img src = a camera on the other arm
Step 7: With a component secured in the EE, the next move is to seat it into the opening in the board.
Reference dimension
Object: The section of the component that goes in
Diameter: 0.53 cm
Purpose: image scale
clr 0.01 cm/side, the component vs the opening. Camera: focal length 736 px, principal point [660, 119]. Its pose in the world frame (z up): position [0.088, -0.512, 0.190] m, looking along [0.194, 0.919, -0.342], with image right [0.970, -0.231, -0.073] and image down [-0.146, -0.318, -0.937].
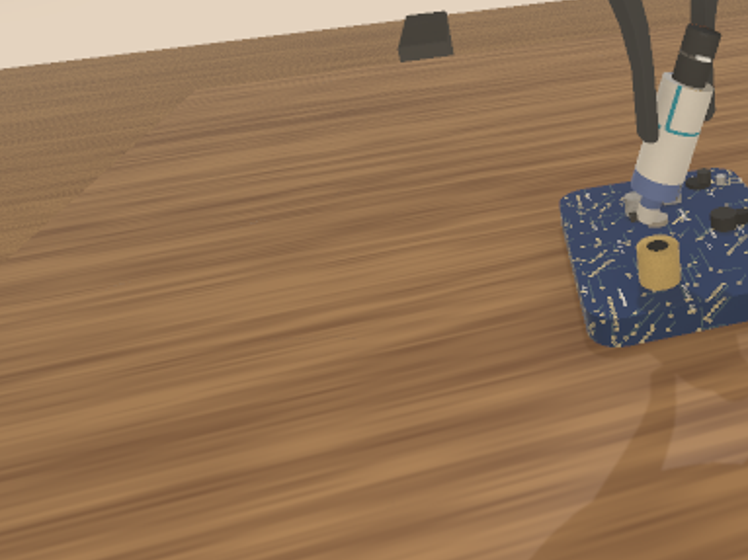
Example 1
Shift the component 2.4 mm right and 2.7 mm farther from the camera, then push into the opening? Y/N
No. That move goes the wrong way. Tilt the component's back end 20.3° left, pivoting on its tip. Move the component 2.4 mm right and 2.7 mm closer to the camera. Then push it straight in.
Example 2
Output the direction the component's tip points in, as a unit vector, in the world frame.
[-0.34, 0.05, -0.94]
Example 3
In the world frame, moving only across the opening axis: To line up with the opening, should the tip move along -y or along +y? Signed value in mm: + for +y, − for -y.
-3.1
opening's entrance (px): [657, 245]
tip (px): [645, 220]
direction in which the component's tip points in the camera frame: [-0.28, 0.91, 0.30]
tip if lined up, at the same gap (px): [655, 224]
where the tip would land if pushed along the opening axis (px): [647, 241]
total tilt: 20.3°
